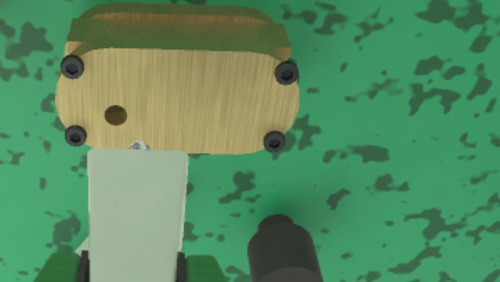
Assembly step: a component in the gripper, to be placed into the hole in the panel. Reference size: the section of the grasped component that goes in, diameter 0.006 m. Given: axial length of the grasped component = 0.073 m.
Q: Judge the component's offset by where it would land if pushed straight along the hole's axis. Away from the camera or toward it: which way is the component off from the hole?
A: toward

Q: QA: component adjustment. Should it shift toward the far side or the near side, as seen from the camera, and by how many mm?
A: Far side, 2 mm

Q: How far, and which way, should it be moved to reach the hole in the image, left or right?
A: 7 mm left

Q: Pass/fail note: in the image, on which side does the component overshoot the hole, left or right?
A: Right

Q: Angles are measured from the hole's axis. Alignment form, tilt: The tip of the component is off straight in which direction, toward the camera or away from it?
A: The tip is off straight by 7.2° away from the camera.

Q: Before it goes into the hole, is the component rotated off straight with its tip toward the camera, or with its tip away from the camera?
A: It's rotated with its tip away from the camera.
